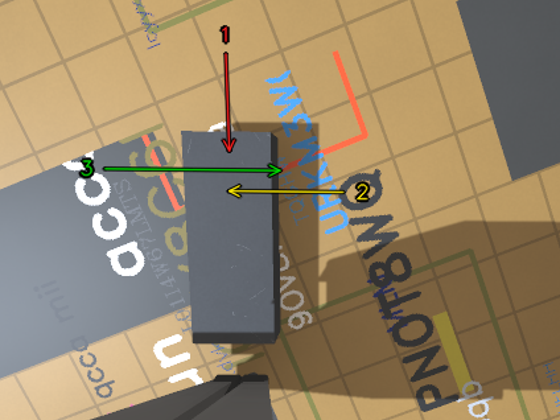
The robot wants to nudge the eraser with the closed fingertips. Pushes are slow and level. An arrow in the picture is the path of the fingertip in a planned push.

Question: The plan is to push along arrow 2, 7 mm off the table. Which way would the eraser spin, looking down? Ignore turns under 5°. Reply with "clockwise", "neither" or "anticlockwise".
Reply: anticlockwise
